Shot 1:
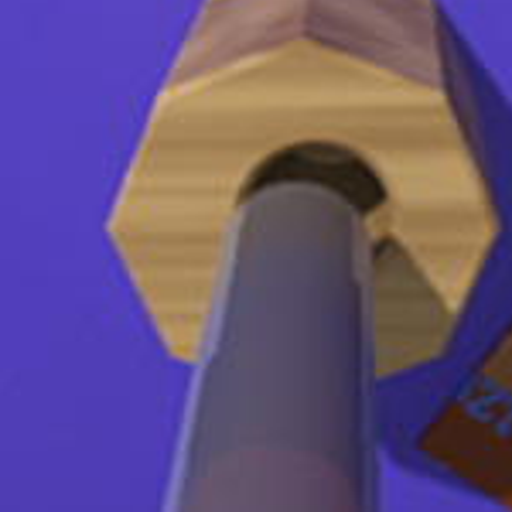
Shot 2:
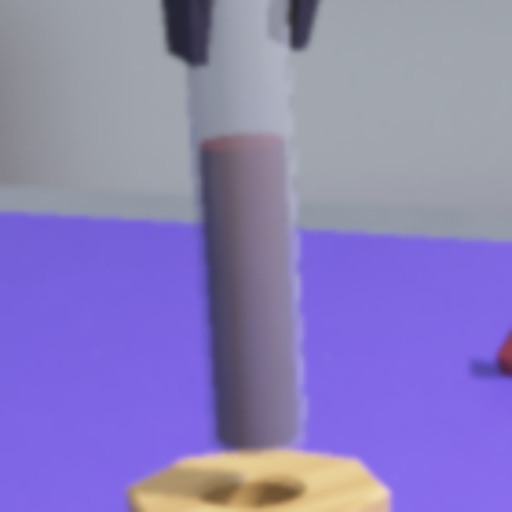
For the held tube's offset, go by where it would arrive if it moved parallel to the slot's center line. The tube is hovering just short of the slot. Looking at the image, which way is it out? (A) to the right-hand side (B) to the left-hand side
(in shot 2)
A
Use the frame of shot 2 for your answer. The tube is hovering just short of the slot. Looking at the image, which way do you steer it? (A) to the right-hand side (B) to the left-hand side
B
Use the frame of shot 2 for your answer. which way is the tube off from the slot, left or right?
right
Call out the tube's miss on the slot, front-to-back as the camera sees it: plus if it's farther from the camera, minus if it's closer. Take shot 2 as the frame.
+1.7 mm
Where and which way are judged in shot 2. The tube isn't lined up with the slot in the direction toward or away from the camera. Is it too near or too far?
Too far
